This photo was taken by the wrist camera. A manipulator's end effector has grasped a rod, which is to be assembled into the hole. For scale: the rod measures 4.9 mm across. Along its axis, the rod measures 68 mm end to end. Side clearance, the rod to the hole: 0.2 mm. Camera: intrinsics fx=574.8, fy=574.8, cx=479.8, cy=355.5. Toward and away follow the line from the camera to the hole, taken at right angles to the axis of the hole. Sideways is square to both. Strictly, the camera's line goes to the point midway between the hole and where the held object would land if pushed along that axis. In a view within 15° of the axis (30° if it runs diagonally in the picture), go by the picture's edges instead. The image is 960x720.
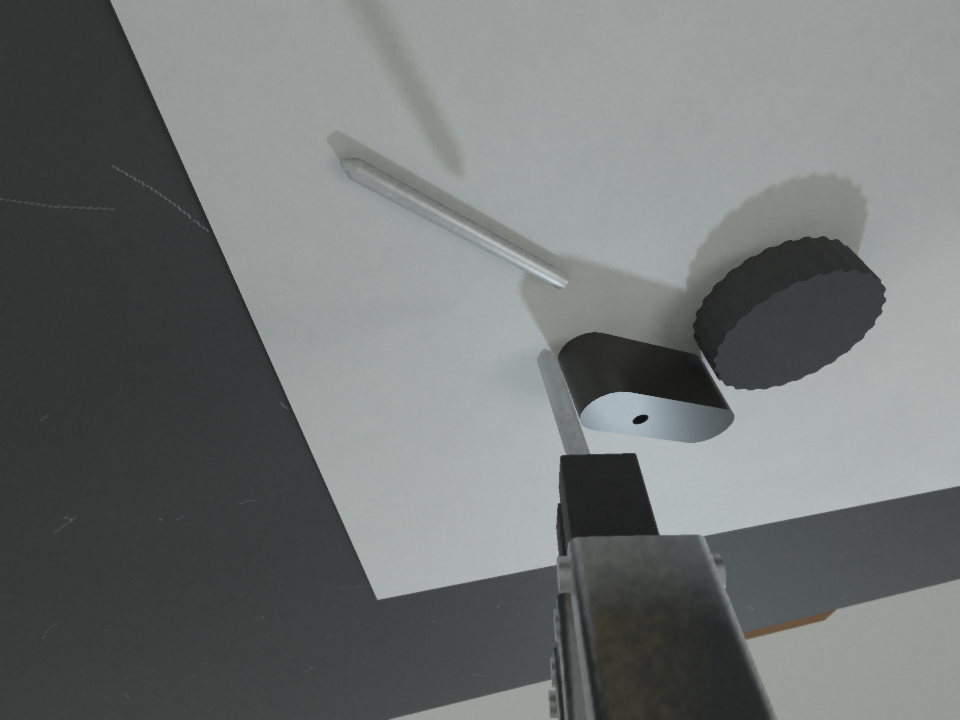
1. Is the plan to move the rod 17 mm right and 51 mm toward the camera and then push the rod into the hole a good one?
No. That move goes the wrong way. Swing the rod's rear end 7° away from the camera, pivoting on its tip. Shift the rod 17 mm right and 51 mm away from the camera. Then guide it straight in.
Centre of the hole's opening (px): (640, 419)
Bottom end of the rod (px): (544, 350)
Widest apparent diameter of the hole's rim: 17 px
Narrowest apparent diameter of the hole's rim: 8 px
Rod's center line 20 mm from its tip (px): (563, 409)
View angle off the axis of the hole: 60°
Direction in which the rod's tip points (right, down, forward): [-0.14, -0.67, 0.73]
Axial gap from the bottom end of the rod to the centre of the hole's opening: 1 mm
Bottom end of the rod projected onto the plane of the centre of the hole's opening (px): (542, 347)
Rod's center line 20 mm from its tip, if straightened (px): (566, 414)
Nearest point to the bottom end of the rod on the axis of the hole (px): (641, 422)
